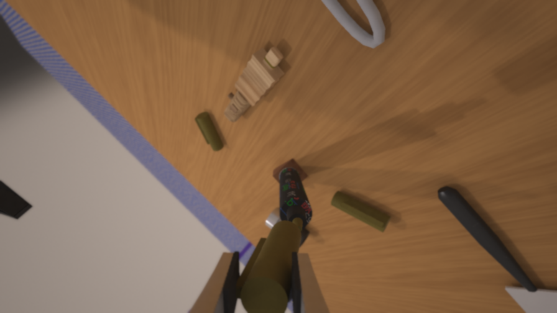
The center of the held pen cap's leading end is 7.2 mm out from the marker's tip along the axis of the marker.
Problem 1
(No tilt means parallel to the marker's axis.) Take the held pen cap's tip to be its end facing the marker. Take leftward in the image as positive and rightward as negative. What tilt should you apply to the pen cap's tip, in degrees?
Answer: 9°
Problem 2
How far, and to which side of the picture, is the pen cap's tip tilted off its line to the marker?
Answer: 9° to the right
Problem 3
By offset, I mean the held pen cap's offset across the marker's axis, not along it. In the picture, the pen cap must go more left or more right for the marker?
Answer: More right
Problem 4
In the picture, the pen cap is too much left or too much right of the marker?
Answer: Too much left
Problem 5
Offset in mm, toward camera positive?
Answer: 1 mm
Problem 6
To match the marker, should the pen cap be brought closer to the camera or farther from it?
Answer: Farther
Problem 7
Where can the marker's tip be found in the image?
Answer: [298, 229]
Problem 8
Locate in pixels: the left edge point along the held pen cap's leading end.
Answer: [270, 235]
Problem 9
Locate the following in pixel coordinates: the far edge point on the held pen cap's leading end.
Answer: [287, 249]
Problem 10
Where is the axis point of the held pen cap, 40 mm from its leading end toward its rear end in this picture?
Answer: [268, 286]
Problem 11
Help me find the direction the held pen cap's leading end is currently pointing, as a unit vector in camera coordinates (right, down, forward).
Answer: [0.18, -0.15, 0.97]
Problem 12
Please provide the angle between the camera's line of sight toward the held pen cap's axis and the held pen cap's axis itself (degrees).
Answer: 25 degrees
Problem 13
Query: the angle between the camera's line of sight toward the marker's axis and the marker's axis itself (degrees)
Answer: 22 degrees
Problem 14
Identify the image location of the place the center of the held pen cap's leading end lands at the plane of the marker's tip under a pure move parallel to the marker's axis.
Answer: [285, 229]
